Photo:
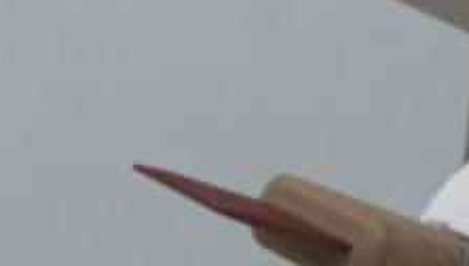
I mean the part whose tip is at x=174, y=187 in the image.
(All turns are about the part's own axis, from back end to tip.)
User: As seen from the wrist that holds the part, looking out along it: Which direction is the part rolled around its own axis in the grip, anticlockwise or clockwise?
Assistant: Anticlockwise
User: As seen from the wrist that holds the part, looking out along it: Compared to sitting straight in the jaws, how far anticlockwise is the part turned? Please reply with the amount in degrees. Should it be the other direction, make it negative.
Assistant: +16.8
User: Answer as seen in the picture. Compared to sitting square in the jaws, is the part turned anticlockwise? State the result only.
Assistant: No
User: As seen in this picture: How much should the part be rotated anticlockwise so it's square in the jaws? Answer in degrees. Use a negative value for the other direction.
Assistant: +16.8
